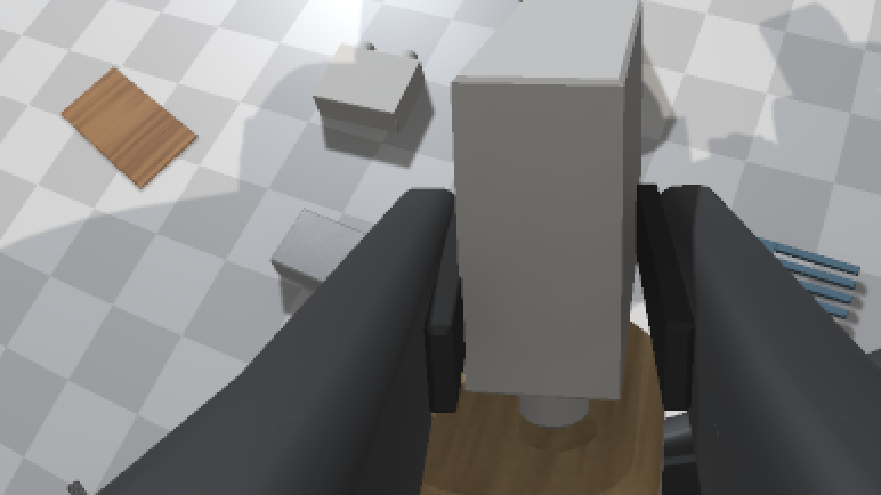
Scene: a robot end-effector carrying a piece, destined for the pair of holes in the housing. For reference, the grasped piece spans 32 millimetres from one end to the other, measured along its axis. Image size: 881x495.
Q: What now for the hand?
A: It's lined up and straight, so guide it straight in.
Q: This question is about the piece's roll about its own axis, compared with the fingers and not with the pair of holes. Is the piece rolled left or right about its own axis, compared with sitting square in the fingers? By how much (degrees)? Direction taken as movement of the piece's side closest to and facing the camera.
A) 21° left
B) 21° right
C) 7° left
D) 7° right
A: C
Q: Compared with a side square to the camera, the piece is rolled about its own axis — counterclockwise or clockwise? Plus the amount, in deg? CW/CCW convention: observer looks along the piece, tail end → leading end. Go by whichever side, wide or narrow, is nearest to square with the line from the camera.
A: 7° clockwise
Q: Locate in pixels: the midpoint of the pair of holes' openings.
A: (568, 377)
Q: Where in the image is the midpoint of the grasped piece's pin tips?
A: (565, 363)
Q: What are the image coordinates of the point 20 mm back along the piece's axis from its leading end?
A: (564, 162)
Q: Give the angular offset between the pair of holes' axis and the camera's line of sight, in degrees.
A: 59
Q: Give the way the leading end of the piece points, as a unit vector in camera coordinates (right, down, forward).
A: [0.01, 0.97, 0.25]
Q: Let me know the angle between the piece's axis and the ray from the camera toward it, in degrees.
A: 60
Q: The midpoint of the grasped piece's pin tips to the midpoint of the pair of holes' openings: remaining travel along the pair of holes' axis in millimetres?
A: 1.3 mm
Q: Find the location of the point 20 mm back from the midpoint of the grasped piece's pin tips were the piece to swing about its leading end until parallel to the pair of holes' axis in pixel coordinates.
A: (563, 162)
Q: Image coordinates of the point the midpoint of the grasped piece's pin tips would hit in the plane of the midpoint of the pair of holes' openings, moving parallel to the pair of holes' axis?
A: (565, 375)
